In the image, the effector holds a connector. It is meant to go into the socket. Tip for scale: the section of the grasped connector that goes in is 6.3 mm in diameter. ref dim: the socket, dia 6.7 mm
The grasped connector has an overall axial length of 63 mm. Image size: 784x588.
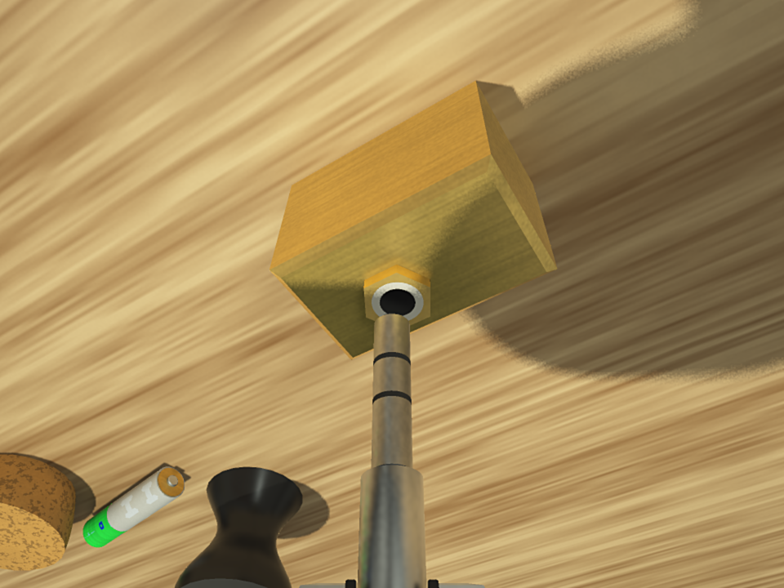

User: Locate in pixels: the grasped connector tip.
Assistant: (391, 320)
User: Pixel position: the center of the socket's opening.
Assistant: (397, 302)
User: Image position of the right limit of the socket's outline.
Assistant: (415, 303)
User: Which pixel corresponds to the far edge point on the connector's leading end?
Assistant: (391, 328)
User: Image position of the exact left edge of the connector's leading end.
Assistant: (379, 320)
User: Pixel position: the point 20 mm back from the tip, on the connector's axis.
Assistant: (391, 419)
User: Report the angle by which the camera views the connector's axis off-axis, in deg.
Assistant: 52
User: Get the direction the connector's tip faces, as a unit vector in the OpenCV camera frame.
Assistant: [0.00, -0.77, 0.64]
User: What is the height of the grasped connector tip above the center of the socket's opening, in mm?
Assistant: 5.9
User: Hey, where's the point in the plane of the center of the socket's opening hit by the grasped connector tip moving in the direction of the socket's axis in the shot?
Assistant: (392, 299)
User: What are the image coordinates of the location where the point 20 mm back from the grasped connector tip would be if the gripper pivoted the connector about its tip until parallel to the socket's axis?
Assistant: (389, 405)
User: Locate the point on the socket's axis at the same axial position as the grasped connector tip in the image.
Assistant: (397, 323)
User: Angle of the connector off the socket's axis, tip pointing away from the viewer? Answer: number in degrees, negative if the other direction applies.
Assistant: -11
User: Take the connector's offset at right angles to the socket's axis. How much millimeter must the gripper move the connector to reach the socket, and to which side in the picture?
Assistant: 0.9 mm to the right
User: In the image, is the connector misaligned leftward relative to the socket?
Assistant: Yes
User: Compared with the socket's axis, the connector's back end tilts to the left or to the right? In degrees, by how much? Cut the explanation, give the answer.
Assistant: 1° right
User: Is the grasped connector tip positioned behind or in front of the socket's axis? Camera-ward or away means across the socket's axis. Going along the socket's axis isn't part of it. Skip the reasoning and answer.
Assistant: In front
